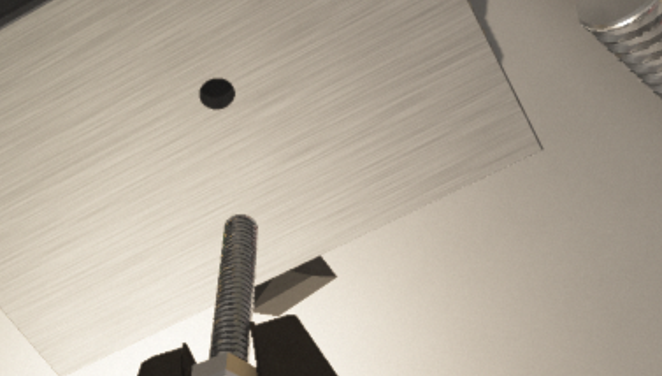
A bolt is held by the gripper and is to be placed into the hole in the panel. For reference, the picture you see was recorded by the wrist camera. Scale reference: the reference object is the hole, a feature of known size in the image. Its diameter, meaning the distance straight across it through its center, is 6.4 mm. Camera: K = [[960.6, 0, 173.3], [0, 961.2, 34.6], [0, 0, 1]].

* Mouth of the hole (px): (217, 93)
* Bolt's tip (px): (241, 227)
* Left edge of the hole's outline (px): (199, 96)
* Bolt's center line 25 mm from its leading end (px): (230, 347)
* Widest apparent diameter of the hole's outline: 36 px
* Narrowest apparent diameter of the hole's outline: 32 px
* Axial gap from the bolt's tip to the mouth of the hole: 37.4 mm
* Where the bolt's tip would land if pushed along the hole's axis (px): (224, 100)
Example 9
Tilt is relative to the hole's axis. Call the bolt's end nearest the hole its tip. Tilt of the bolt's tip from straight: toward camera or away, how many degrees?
Away, 3°
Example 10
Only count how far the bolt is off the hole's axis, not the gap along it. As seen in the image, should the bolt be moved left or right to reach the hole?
Left
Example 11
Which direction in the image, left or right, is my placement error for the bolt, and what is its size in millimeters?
Right, 1.1 mm
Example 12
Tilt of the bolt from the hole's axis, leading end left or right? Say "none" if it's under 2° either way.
Right
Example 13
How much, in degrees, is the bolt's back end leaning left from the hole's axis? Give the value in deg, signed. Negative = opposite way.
7
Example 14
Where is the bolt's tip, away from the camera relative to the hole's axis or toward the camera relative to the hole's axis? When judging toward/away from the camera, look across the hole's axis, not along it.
Away
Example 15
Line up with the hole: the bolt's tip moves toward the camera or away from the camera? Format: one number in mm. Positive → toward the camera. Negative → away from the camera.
1.5
